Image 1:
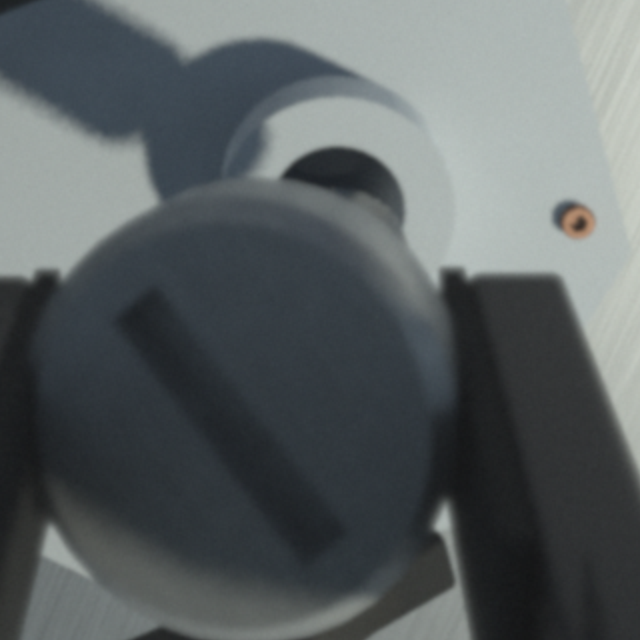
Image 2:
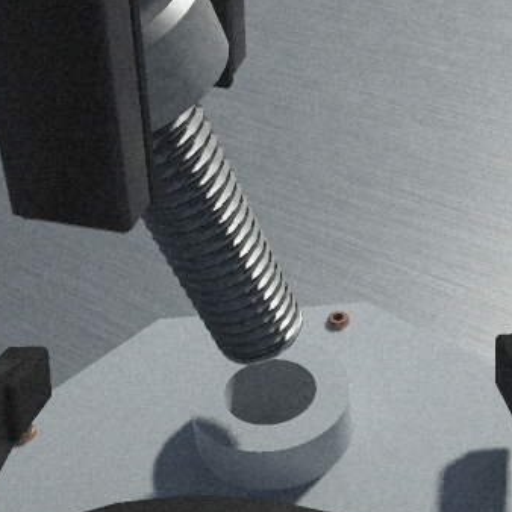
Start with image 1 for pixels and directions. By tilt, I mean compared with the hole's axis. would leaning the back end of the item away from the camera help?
yes
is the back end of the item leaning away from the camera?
no
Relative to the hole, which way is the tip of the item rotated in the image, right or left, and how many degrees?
Right, 8 degrees
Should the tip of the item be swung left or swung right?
It should be swung left.
